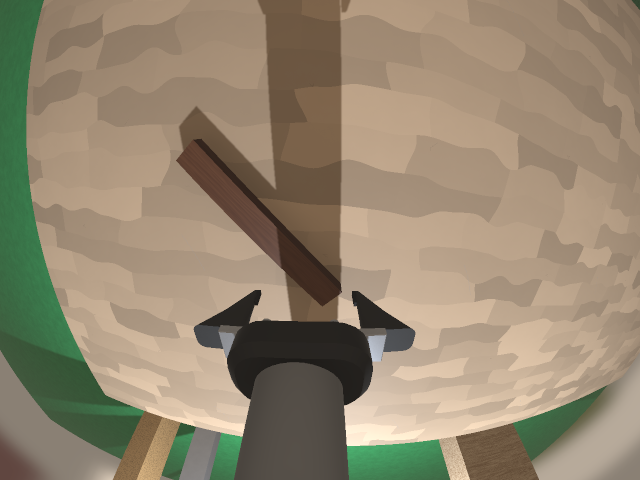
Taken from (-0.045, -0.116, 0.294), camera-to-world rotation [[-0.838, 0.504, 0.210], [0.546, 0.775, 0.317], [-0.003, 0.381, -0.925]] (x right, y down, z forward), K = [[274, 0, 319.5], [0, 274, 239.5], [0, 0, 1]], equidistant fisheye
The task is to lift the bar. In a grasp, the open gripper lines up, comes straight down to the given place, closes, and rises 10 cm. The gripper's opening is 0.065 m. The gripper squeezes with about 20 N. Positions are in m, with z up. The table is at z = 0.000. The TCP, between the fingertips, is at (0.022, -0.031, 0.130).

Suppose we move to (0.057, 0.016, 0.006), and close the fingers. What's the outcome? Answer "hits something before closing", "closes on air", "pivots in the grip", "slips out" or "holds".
pivots in the grip
